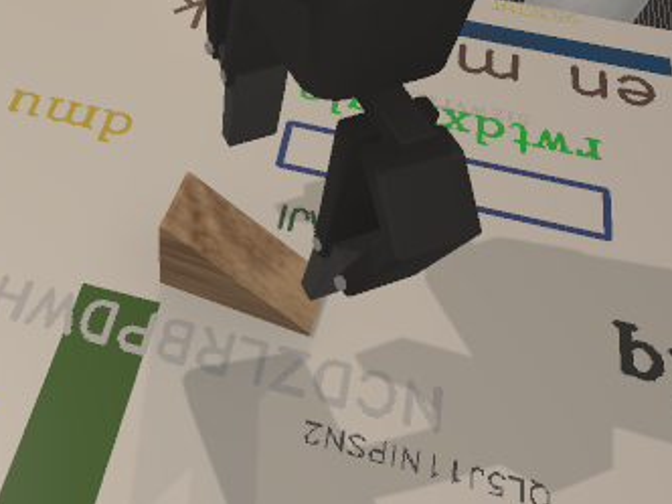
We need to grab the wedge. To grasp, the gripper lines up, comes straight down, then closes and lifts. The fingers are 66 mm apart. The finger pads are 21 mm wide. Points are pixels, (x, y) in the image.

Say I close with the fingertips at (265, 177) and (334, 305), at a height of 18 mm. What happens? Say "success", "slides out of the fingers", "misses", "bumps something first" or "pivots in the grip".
slides out of the fingers
